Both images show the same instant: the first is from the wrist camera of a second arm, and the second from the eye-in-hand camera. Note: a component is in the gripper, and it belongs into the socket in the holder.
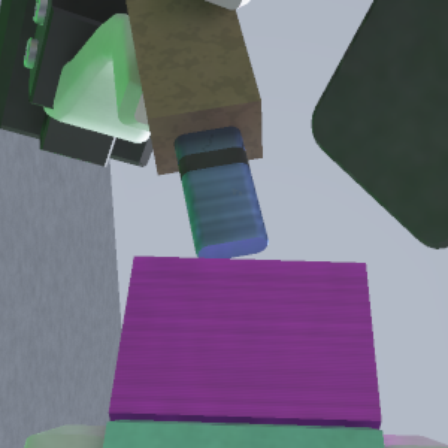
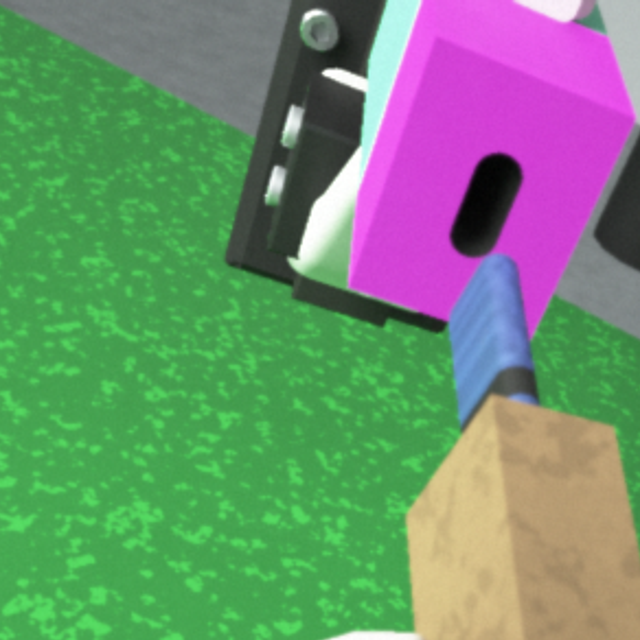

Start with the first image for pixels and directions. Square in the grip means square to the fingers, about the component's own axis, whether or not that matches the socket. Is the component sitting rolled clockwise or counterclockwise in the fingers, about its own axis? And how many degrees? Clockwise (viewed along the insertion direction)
27.9 degrees clockwise
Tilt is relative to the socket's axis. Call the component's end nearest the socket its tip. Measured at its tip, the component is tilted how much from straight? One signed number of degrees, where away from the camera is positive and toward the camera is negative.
+8.4°
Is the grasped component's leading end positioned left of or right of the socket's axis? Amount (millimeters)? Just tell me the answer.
1.7 mm left
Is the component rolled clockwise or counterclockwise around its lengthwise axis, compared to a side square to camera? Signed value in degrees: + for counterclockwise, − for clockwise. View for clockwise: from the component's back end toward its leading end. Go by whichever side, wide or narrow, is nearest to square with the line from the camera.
5.4
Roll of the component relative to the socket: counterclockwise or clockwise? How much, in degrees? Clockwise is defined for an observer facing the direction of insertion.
3.9 degrees clockwise
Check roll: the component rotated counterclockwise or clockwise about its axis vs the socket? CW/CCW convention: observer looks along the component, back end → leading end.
clockwise
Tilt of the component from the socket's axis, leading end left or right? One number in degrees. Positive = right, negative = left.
12.3
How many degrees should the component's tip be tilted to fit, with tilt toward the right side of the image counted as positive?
-12.3°
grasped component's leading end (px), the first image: (232, 249)
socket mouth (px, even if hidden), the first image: (247, 319)
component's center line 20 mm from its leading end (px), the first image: (201, 112)
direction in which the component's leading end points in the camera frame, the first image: [0.18, 0.86, -0.47]
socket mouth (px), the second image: (485, 207)
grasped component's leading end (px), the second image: (482, 291)
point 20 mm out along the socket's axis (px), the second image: (498, 352)
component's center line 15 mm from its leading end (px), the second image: (505, 462)
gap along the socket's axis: 9.6 mm
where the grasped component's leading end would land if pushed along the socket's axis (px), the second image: (477, 227)
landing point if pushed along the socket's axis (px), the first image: (229, 319)
